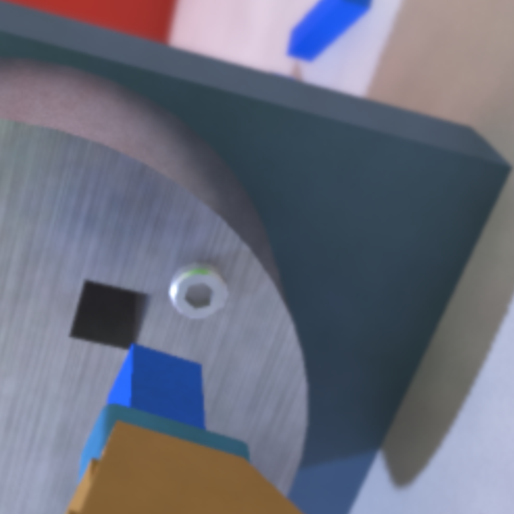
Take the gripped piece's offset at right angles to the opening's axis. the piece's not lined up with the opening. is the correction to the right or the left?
to the left
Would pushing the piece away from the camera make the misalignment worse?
No
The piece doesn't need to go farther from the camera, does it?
Yes, it does.
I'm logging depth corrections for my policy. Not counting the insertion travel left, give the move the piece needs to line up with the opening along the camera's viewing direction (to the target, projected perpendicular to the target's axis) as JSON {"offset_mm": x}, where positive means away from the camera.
{"offset_mm": 1.3}
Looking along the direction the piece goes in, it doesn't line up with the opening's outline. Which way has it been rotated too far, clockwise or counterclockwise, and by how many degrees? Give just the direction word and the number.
clockwise 5.8
